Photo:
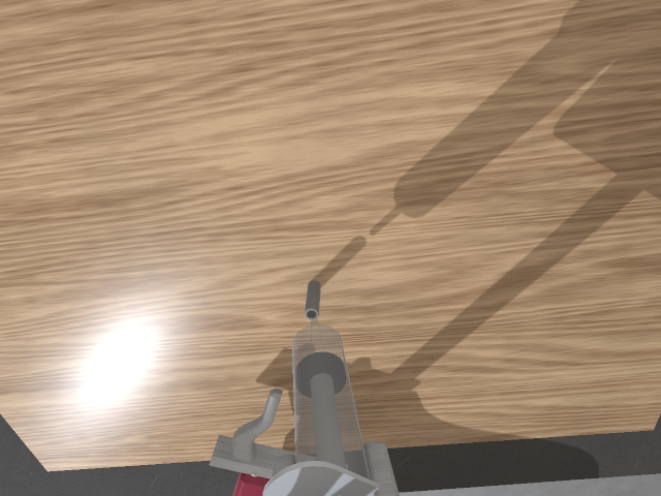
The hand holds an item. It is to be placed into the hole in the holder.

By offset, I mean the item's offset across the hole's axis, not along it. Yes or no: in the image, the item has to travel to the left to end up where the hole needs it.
Yes
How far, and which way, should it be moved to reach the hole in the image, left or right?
1.6 mm left
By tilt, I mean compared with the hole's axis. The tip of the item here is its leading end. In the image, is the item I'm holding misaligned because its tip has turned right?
No
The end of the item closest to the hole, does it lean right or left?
It leans left.
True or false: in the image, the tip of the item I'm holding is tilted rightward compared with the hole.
False
